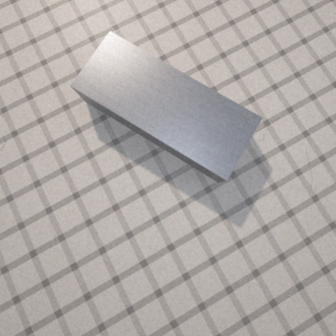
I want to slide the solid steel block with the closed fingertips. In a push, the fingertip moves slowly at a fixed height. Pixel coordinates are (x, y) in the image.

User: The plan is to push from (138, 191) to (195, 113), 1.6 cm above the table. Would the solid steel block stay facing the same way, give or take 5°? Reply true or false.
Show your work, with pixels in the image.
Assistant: In the image, it goes mostly up.
The center of mass is at (165, 109).
The push's line passes right of the center of mass.
Pushing up, right of the center of mass, turns it counterclockwise.
Answer: false
